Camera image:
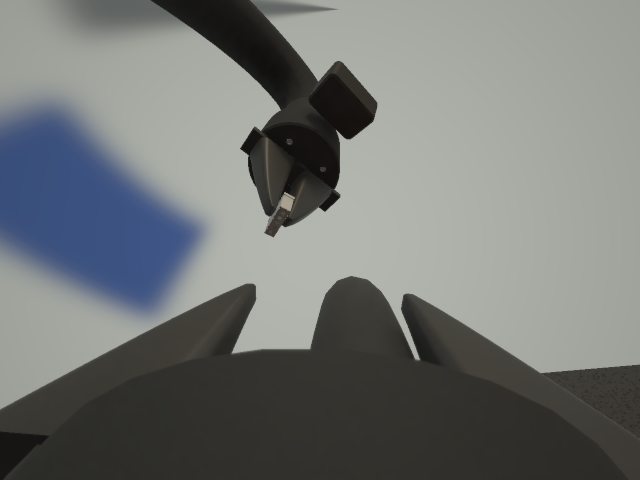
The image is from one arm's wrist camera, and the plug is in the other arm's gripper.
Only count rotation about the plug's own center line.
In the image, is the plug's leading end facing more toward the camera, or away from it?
Toward
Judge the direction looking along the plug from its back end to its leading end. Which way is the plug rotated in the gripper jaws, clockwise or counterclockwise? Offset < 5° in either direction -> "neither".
Clockwise
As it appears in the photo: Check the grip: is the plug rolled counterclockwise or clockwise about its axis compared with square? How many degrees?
Counterclockwise, 9°
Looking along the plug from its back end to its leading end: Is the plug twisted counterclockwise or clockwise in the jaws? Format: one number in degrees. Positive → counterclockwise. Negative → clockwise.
-9
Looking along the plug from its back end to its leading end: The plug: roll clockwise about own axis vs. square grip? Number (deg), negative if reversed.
9
